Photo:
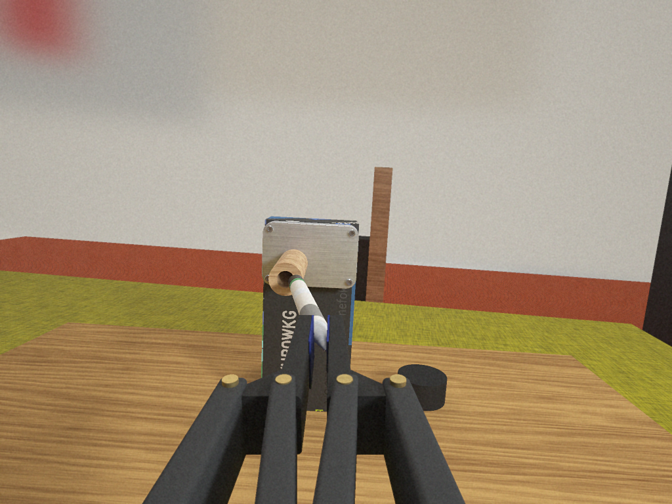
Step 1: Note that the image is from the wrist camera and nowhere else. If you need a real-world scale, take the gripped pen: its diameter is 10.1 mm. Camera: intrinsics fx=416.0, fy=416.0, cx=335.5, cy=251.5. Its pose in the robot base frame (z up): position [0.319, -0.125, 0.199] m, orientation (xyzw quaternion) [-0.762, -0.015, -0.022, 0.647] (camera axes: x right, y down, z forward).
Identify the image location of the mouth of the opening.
[285, 279]

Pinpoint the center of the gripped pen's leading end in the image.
[295, 281]

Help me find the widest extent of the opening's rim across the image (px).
18

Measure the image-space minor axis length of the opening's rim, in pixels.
17

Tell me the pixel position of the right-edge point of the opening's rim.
[294, 279]

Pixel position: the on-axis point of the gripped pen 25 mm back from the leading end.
[300, 291]

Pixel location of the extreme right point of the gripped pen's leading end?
[302, 281]

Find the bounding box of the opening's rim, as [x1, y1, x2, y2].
[276, 270, 294, 287]

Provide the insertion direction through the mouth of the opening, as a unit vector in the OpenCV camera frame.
[-0.01, -0.16, 0.99]

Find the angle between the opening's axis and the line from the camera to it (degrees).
15

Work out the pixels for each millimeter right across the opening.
1.5

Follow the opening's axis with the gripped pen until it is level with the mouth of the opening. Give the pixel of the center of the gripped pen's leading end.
[296, 279]

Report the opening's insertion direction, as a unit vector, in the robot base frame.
[0.00, 1.00, 0.00]

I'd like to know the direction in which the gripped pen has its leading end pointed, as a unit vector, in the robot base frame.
[-0.19, 0.98, -0.02]

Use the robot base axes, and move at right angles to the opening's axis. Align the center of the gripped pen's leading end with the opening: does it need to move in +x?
no

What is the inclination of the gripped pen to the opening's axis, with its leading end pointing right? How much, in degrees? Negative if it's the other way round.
-11

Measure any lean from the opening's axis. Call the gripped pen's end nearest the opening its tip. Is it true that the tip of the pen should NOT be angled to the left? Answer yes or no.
yes

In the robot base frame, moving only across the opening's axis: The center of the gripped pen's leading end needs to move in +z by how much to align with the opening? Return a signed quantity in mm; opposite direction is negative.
-0.1

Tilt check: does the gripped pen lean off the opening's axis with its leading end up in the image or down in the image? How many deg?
0°
